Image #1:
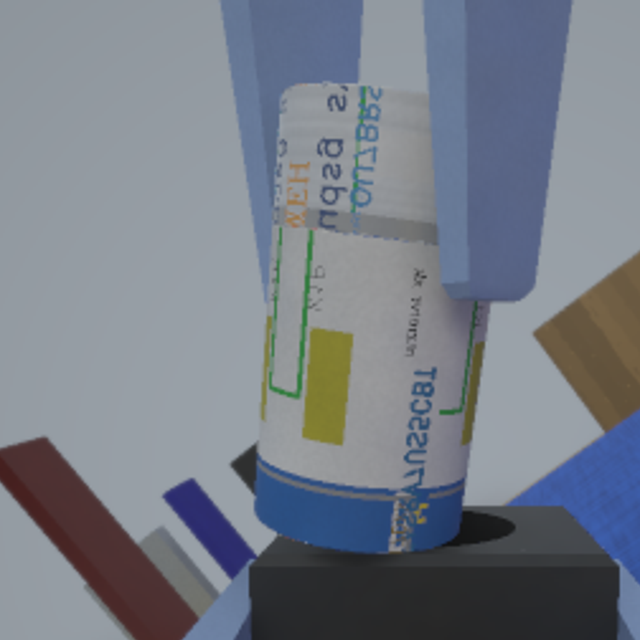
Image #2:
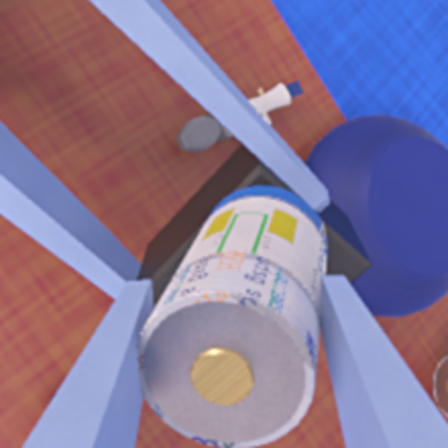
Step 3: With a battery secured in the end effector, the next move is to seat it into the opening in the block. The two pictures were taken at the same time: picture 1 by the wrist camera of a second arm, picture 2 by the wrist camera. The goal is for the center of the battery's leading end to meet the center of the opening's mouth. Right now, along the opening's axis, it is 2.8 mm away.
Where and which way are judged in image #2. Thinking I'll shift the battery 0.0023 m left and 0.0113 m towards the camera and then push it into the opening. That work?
Not yet. That move goes the wrong way. Tilt the battery's tail end 10 degrees right, pivoting on its tip. Shift the battery 0.0023 m left and 0.0113 m away from the camera. Then push it straight in.
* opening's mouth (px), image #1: [415, 525]
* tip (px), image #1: [358, 517]
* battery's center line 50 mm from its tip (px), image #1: [391, 192]
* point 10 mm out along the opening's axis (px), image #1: [415, 467]
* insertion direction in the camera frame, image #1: [0.00, 0.99, 0.15]
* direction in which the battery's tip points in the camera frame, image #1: [-0.12, 0.95, 0.27]
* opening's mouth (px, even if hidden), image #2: [260, 278]
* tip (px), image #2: [265, 244]
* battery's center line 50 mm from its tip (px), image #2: [233, 342]
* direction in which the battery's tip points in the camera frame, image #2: [0.15, -0.36, 0.92]
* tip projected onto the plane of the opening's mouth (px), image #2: [264, 240]
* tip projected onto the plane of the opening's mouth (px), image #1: [358, 534]

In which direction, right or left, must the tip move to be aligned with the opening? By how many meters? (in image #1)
right, 0.0095 m
